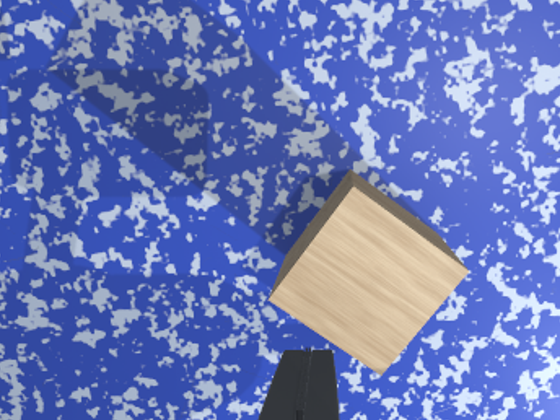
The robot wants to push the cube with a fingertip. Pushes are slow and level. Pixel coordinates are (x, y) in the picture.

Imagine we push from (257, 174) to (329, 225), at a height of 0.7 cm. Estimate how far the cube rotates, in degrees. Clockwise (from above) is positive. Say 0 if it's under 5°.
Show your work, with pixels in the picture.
In the picture, it goes mostly right.
The center of mass is at (364, 262). Projected to the push's height, it's at (362, 250).
The push's line passes through the center of mass.
Pushing right, through the center of mass, slides it with almost no turn.
Answer: 0
